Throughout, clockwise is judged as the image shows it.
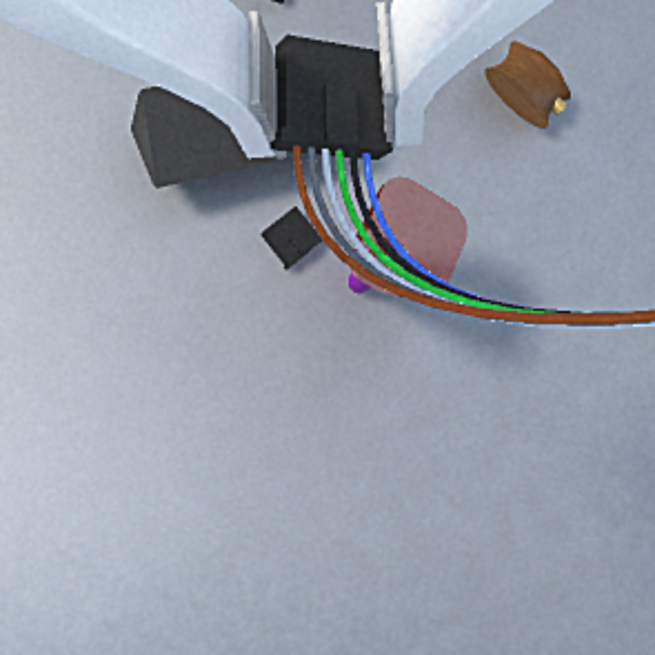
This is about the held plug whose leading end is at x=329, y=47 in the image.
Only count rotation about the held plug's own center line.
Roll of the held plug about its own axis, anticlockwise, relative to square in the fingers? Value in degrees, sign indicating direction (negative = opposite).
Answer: -29

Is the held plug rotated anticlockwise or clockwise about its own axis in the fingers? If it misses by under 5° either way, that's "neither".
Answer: Clockwise
